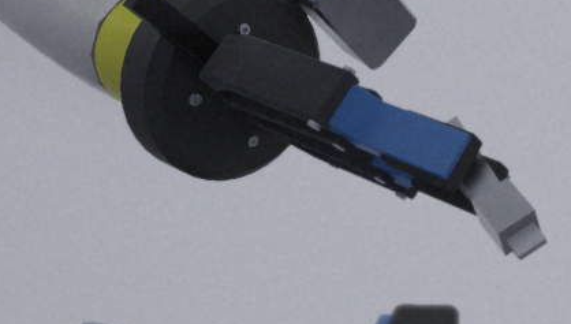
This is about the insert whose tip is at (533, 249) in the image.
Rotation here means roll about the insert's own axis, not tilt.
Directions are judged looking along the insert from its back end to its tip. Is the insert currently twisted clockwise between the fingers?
no
